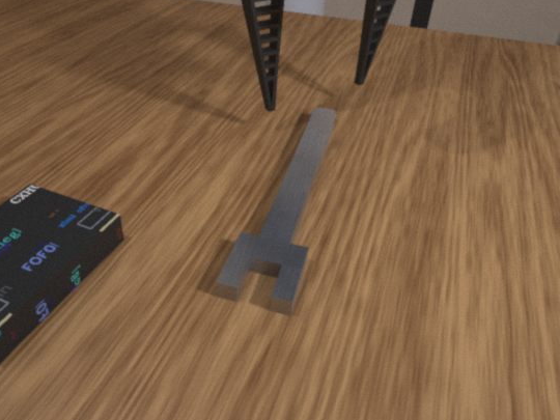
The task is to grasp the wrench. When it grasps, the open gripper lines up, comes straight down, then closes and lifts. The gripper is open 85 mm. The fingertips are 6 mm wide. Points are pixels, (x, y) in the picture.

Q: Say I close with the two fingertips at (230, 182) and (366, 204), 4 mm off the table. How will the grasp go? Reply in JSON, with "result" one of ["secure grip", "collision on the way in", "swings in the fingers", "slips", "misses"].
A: {"result": "secure grip"}
